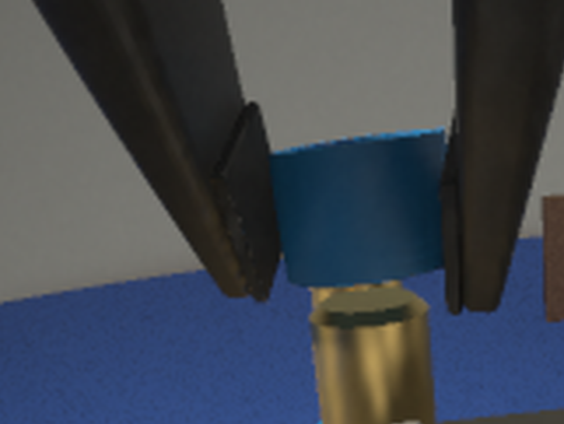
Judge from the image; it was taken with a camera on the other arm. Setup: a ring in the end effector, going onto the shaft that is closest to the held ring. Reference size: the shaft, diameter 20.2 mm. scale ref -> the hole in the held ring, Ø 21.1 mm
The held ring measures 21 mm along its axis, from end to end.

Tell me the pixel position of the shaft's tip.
(367, 299)
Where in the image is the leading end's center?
(372, 266)
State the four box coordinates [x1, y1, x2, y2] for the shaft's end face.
[319, 287, 415, 312]
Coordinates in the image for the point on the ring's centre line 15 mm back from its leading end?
(360, 175)
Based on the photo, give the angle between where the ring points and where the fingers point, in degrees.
37
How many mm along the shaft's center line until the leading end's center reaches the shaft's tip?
6 mm
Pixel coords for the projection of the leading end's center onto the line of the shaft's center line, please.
(364, 265)
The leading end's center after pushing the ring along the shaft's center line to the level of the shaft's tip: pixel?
(375, 300)
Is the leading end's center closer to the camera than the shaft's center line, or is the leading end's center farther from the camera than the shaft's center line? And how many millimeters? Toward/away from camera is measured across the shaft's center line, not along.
Hard to tell from this view: somewhere between 3 mm closer and 8 mm farther. I'd look again from closer, or from another side.
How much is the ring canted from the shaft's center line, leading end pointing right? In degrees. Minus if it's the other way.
3
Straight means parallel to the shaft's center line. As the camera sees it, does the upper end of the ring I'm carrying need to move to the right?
Yes
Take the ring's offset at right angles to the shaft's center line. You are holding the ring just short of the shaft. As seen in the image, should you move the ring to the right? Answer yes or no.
No
